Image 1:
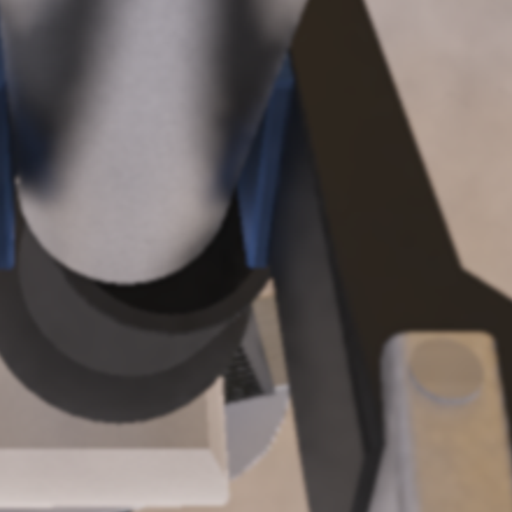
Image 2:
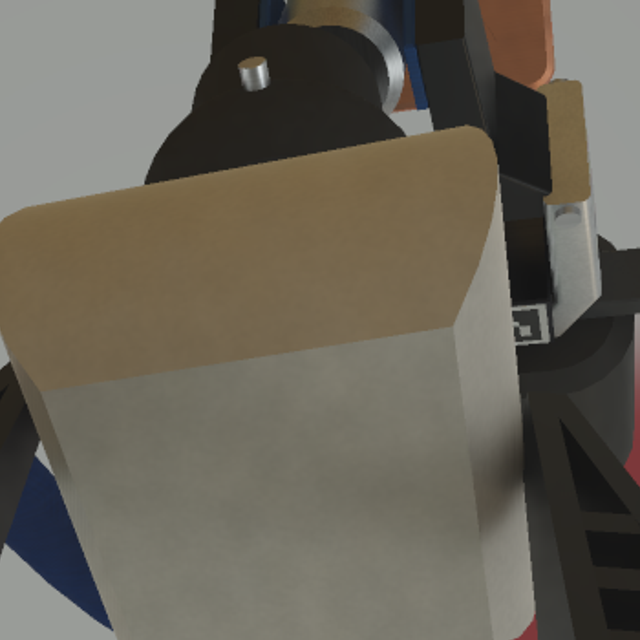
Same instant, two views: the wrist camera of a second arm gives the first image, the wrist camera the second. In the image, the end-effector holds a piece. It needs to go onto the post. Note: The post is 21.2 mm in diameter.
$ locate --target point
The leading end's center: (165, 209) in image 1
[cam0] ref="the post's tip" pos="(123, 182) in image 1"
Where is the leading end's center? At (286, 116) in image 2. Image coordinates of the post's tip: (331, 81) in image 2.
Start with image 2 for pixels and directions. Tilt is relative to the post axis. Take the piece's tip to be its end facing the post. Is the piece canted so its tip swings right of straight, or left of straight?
Left
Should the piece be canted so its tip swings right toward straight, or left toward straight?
Right
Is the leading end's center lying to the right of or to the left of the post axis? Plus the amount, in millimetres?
left, 5 mm
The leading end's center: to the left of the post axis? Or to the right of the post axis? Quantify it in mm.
left, 5 mm
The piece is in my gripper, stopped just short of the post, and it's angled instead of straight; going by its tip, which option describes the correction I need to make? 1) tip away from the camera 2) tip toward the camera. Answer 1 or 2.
2
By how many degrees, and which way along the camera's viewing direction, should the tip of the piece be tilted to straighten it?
3° toward the camera
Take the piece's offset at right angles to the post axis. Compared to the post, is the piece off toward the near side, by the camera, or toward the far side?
Toward the far side, 2 mm.
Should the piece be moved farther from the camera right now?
No
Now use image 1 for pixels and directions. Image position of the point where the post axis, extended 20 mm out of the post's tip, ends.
(116, 234)
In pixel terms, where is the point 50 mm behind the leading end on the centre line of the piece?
(95, 309)
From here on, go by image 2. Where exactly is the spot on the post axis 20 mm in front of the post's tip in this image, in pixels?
(315, 140)
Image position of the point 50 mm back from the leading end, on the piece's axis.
(284, 299)
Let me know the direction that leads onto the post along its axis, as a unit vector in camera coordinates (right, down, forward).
[0.18, -0.62, 0.76]
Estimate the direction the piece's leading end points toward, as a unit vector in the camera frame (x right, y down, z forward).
[0.05, -0.61, 0.79]
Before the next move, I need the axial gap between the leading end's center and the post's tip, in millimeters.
12 mm
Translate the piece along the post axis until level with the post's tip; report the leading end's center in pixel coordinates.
(297, 82)
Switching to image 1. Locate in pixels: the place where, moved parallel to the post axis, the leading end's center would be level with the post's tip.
(173, 175)
